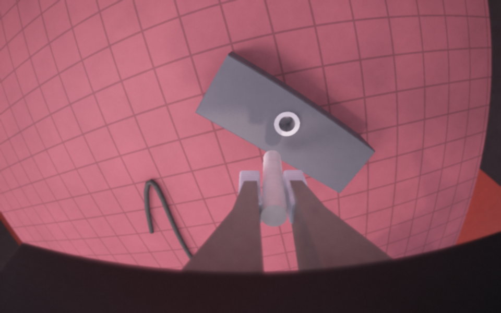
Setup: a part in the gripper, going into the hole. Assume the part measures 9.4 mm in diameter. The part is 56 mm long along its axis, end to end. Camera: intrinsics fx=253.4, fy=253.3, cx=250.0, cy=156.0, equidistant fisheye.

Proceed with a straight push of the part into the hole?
Not yet. Swing the part's tail end 7° away from the camera, pivoting on its tip. Shift the part 13 mm right and 12 mm towards the camera. Then guide it straight in.

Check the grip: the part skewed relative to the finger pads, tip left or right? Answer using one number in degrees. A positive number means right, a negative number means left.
4
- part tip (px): (272, 158)
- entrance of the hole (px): (287, 124)
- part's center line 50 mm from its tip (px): (273, 207)
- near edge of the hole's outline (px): (285, 116)
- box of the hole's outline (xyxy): [278, 116, 295, 131]
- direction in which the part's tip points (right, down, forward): [0.06, -0.36, 0.93]
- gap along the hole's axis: 13 mm
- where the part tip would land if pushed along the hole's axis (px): (270, 148)
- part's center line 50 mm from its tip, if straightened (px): (281, 218)
